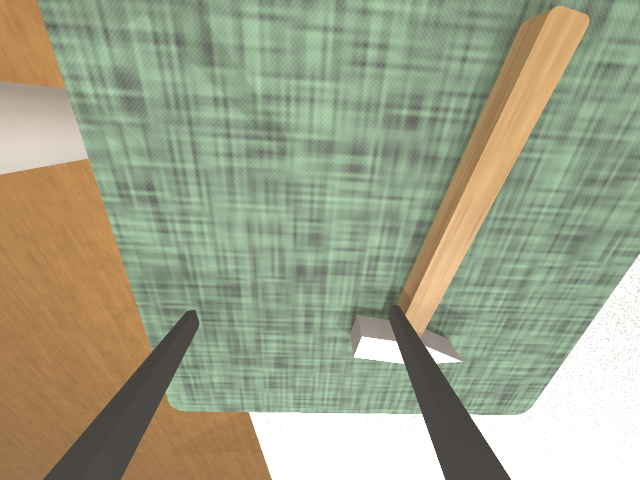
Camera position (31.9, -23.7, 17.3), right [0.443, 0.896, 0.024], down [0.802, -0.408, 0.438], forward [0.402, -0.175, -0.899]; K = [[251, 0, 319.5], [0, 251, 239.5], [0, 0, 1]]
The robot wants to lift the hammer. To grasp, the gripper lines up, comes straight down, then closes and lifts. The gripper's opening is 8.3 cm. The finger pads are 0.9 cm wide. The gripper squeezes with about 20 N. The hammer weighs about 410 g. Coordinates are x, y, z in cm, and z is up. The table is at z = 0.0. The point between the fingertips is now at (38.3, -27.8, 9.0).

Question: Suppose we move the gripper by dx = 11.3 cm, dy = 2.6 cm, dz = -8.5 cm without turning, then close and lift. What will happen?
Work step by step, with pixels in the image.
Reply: Open fingertips: (341, 323) and (433, 321)
Their height above the table: 0.5 cm
Way in: clear.
The fingers overlap it by 2.0 cm from their tips.
Width at the pads: 5.6 cm
Once gripped, the pads press on it about 15° from head-on.
Weight: about 410 g
Center of mass: (403, 328), 1.5 cm horizontally from the middle of where it's gripped
The pads can hold that.
Answer: It's held firmly, and lifts cleanly.

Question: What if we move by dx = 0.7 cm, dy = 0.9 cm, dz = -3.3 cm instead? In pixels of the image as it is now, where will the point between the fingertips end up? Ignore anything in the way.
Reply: (318, 274)

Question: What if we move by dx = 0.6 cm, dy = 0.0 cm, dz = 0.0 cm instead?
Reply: (300, 322)

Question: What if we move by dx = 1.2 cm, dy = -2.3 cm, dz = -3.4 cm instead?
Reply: (274, 301)

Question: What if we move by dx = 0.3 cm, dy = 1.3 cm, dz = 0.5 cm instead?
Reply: (324, 315)

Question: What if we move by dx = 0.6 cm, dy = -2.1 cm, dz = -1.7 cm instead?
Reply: (266, 313)

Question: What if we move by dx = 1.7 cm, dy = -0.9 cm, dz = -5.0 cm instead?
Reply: (300, 282)

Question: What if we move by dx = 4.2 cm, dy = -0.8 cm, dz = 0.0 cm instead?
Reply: (321, 375)

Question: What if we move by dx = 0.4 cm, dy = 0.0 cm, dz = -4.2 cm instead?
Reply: (302, 268)
